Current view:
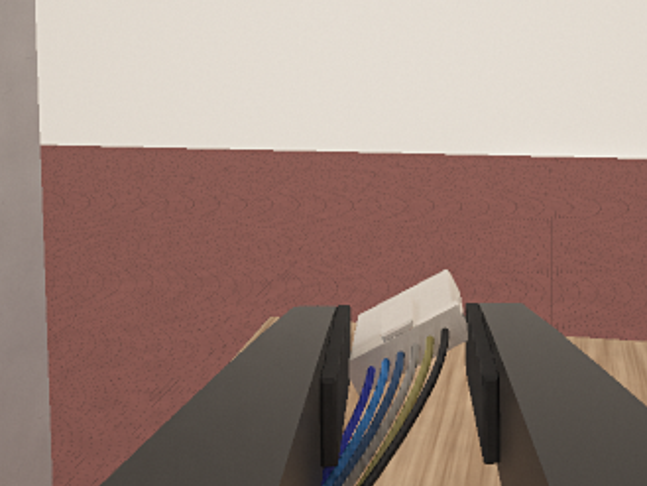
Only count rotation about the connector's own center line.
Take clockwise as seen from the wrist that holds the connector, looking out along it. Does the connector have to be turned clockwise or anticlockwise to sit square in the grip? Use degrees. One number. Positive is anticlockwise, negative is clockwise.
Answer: -27

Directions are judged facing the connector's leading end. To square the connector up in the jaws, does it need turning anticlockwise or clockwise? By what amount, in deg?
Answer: Anticlockwise, 27°

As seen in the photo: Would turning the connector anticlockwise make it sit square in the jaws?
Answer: No

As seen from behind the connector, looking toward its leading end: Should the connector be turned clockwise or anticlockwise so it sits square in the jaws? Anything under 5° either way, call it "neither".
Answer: Clockwise
